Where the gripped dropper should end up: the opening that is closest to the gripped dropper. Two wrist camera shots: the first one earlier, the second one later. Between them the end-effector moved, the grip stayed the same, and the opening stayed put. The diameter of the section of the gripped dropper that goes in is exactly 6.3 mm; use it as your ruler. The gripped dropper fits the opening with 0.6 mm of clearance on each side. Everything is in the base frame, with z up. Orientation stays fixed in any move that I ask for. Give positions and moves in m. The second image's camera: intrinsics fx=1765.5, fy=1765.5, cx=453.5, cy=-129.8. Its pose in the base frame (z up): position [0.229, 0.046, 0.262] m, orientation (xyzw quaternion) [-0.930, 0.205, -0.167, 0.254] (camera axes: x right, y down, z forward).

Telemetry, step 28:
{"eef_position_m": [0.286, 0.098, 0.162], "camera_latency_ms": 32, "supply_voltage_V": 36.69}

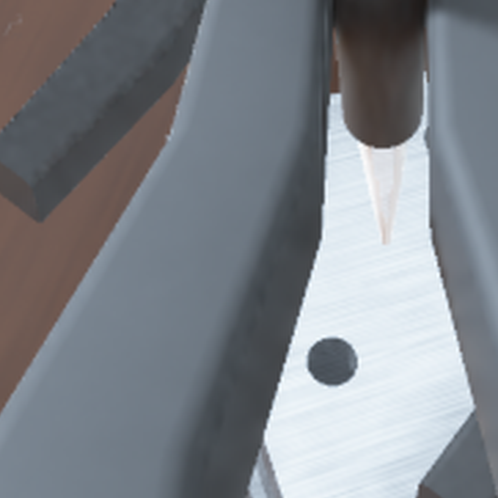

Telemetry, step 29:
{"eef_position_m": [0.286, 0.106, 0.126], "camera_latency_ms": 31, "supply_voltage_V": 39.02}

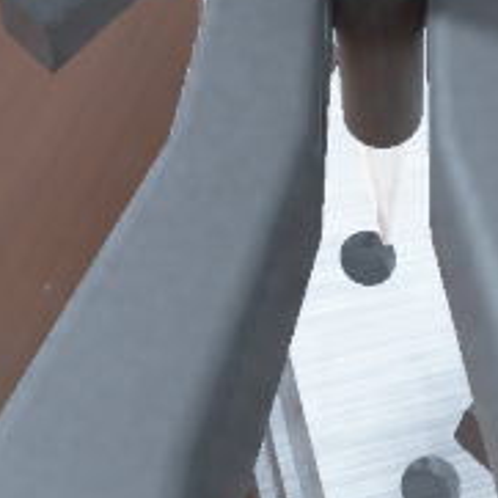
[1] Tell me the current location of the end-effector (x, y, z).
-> [0.286, 0.106, 0.126]

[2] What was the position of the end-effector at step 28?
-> [0.286, 0.098, 0.162]
